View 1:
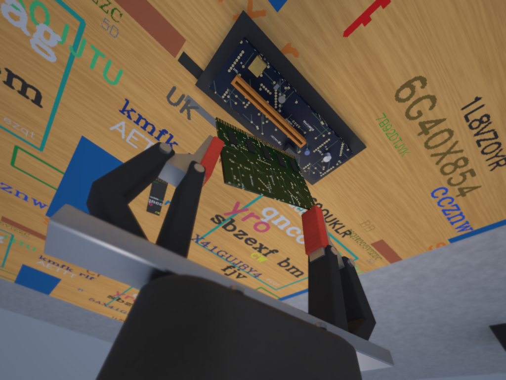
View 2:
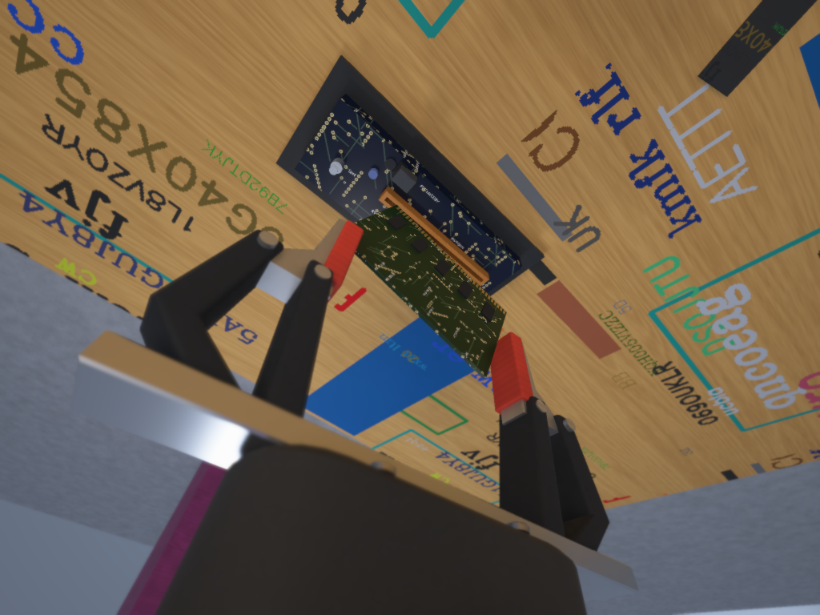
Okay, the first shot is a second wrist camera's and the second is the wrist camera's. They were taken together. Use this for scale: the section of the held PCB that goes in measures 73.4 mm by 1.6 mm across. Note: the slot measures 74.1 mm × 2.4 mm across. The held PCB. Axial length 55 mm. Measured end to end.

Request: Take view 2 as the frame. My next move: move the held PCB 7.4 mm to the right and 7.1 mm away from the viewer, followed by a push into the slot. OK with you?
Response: Not yet. That move goes the wrong way. Tilt the held PCB's tail end 16 degrees to the right and 14 degrees away from the viewer, pivoting on its leading end. Roll it 4 degrees clockwise, as seen from its tail end. Move the held PCB 7.4 mm to the left and 7.1 mm away from the viewer. Then slide it straight in.
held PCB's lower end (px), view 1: [259, 139]
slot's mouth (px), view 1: [271, 115]
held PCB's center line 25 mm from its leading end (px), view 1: [267, 164]
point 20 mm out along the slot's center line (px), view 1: [270, 125]
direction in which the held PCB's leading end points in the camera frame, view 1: [-0.19, -0.78, 0.60]
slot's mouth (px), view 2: [437, 242]
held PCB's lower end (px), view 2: [451, 259]
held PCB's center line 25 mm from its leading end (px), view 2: [435, 277]
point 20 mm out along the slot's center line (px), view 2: [436, 262]
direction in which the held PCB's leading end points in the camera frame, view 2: [0.36, -0.41, 0.84]
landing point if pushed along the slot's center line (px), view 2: [451, 231]
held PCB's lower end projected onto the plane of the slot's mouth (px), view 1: [262, 123]
